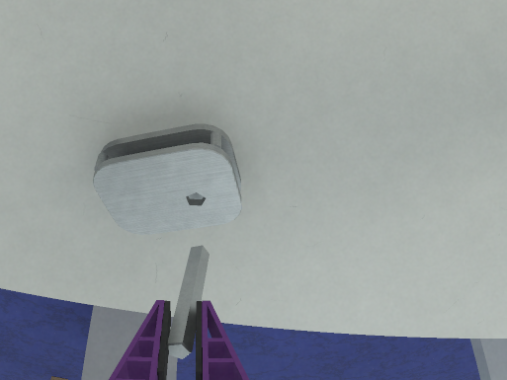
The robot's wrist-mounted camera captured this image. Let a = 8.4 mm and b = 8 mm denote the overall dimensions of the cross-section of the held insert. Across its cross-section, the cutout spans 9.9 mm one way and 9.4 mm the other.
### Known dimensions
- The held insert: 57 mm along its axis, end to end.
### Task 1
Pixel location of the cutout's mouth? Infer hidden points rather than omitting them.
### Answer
[195, 199]
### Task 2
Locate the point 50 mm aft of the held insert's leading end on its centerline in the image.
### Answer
[181, 337]
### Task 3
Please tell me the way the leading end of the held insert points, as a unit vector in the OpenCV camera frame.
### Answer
[0.08, -0.50, 0.86]
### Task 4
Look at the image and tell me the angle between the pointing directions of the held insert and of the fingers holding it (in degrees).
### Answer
8°
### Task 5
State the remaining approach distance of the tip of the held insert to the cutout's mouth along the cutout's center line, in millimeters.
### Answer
35.2 mm
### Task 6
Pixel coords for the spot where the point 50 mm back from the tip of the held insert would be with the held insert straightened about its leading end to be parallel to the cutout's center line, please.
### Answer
[195, 364]
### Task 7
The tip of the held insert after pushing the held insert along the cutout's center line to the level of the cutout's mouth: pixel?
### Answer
[202, 191]
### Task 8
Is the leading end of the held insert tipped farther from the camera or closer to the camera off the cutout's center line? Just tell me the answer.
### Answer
Farther
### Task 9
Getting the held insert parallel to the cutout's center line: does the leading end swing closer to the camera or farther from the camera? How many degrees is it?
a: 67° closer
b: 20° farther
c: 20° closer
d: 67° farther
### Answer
c
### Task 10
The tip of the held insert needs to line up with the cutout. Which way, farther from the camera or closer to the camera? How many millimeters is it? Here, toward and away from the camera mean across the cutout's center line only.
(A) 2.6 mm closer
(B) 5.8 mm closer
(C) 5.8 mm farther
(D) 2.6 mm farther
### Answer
C
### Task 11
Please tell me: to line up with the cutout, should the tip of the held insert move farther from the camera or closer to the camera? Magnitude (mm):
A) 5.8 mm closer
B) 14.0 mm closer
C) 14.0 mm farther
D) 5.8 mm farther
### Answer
D
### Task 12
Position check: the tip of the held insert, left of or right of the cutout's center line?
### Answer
Right
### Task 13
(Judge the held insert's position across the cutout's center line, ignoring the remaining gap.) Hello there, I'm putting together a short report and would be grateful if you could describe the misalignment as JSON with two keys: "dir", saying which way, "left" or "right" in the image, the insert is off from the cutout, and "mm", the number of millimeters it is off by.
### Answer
{"dir": "right", "mm": 2.8}
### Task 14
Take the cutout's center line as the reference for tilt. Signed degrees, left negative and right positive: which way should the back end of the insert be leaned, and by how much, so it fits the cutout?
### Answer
+6°
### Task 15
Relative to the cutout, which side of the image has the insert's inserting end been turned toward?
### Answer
Right
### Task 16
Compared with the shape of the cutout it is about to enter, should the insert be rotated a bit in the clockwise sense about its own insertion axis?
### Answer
No
